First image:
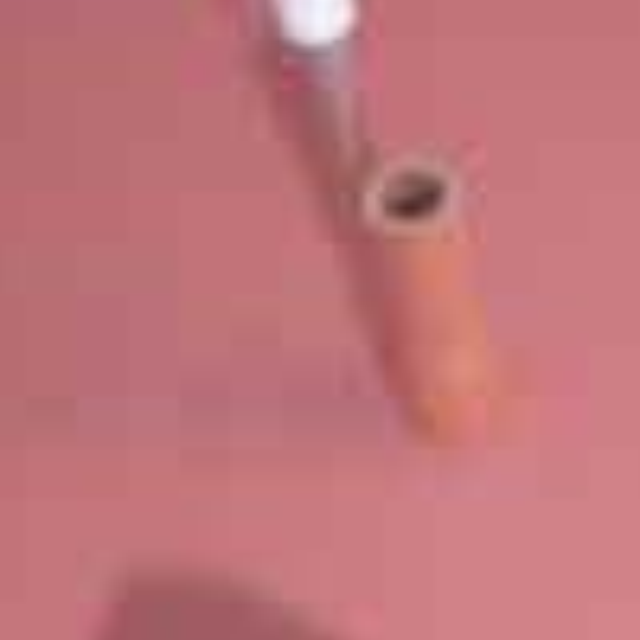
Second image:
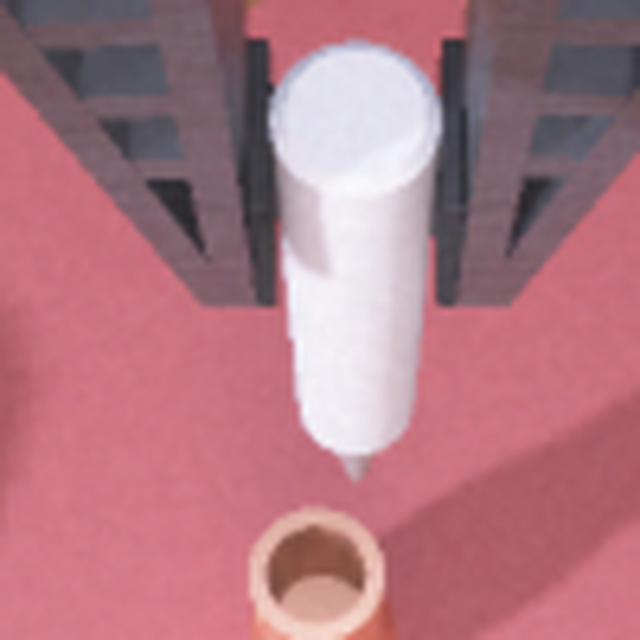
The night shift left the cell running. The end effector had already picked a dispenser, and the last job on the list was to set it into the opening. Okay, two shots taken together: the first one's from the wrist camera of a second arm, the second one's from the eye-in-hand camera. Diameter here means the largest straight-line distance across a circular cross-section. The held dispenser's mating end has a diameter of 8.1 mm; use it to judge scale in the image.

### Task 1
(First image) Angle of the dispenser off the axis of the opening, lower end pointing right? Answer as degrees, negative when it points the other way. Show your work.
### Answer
Lower end at (349, 163)
30 mm back along its center line: (318, 33)
If it were straight, that would be at (318, 33)
The difference has a component of 0.0 px right
At about 6.45 px/mm, that's 0.0 / 6.45 = 0.0 mm
Its tail end leans asin(0.0 / 30) = 0° that way
Answer: 0
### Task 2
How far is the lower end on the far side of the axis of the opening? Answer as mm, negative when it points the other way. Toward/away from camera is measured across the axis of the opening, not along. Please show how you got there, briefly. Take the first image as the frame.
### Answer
Lower end at (349, 163), opening at (410, 195)
Gap along the axis ≈ 1.3 mm
Pushed straight in, it lands at (351, 169)
Its miss has a component of 38.9 px away from the camera
Scale that way ≈ 4.45 px/mm
Offset = 38.9 / 4.45 = 8.7 mm
Answer: 8.7
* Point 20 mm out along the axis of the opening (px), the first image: (392, 111)
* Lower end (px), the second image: (357, 475)
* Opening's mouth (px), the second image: (316, 574)
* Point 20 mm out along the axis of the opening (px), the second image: (312, 540)
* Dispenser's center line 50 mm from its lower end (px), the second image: (356, 353)
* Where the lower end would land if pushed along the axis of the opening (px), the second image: (357, 477)
